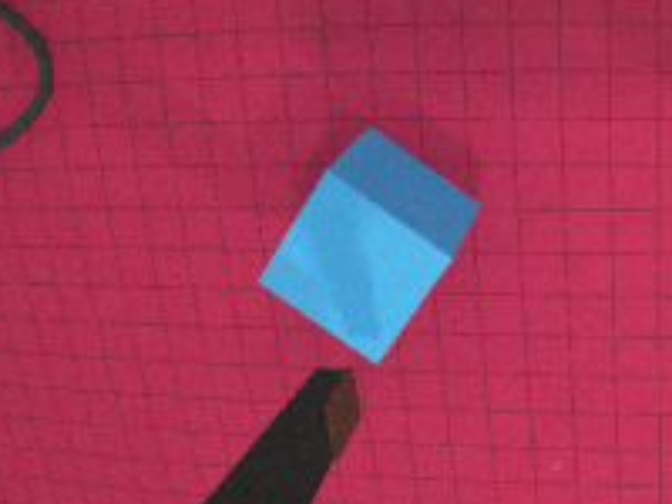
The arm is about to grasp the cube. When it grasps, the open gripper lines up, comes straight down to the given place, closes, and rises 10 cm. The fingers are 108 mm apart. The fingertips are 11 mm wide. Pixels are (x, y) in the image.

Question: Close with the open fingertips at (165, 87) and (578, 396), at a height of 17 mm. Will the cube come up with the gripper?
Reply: Yes.
